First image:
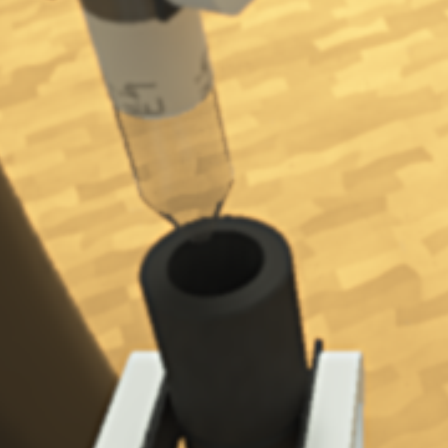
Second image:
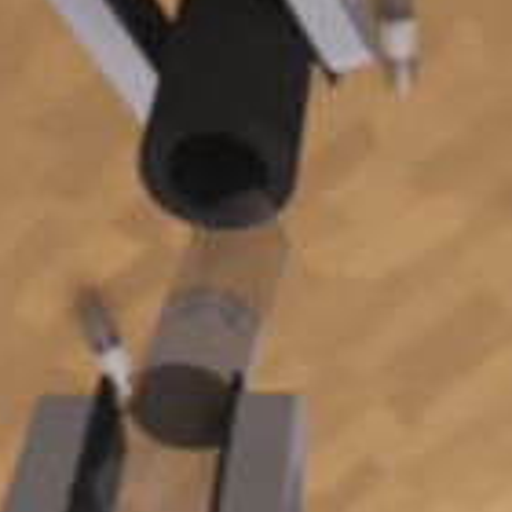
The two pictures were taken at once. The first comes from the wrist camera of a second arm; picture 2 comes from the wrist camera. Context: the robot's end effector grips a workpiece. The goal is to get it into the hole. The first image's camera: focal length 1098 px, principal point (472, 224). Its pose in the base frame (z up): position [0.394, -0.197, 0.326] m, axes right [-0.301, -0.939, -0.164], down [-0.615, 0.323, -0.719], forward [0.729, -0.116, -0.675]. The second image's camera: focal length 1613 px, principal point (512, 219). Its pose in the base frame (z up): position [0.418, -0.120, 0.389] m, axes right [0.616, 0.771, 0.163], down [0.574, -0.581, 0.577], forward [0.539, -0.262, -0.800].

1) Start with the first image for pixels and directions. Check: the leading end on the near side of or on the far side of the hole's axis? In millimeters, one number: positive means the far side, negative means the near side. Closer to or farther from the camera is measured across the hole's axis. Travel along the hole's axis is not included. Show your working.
The first image: leading end at (199, 233), hole at (215, 262)
The second image: leading end at (256, 197), hole at (216, 173)
Let g be the gap along the axis, d the offset away from the first image's camera, and s the offset to the right in the first image
s ≈ -1.0 mm
In the first image it looks 3.5 mm out along the axis: 0.74 g + 0.68 d = 3.5
In the second image it looks 4.5 mm across the axis (right is positive): 0.81 d - 0.59 s = 4.5
Solving: g = 0.3 mm, d = 4.8 mm
So: 4.8
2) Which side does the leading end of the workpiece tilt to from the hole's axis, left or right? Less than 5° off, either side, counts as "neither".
neither
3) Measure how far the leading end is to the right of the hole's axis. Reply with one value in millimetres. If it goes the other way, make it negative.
-1.0
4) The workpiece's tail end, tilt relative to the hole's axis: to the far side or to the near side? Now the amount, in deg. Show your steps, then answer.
If it were straight, the workpiece would be seen about 49° from end-on
It's seen about 41° from end-on
Its tail end leans 49 - 41 = 8° to the near side, so its leading end points to the far side
So: Near side, 8°
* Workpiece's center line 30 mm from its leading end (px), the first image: (144, 19)
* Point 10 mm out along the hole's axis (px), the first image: (201, 191)
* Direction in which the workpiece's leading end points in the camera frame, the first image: [-0.03, 0.65, 0.76]
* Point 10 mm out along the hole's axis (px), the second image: (204, 237)
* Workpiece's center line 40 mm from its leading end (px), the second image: (167, 457)
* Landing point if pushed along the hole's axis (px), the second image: (256, 195)
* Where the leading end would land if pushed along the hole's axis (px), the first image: (200, 235)
